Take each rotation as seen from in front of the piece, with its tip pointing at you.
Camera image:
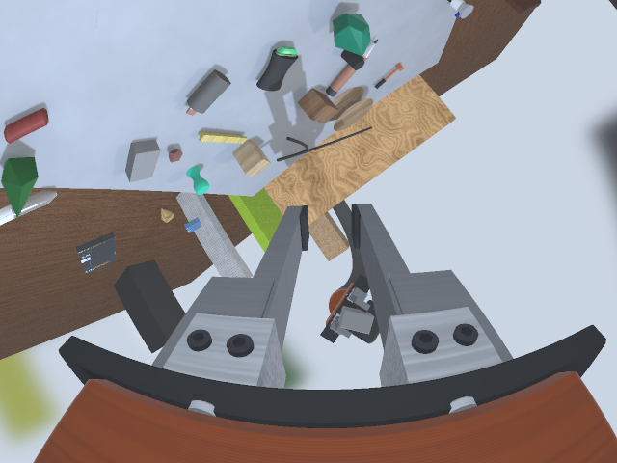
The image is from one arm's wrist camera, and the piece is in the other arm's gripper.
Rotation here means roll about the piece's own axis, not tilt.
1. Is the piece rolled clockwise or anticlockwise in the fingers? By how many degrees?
17.7° anticlockwise

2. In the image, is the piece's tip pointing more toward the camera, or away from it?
Toward

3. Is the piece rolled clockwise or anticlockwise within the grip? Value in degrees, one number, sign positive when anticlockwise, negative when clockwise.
+17.7
